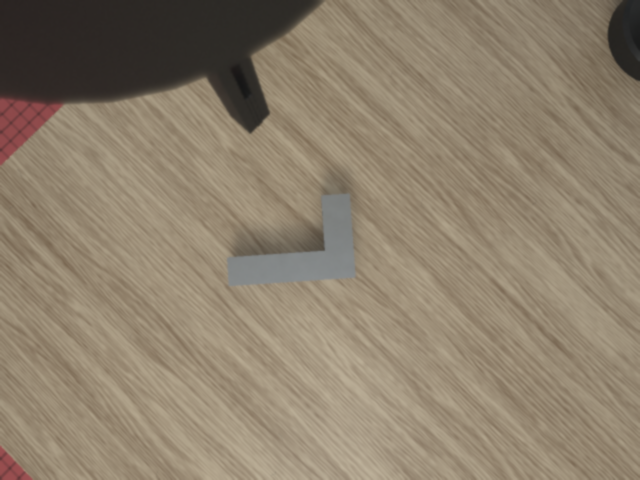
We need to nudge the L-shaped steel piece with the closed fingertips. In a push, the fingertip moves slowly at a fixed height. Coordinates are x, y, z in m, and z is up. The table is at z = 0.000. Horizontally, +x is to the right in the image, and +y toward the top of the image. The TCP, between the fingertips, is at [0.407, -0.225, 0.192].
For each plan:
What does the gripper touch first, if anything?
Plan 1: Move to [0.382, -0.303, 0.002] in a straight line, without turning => The L-shaped steel piece
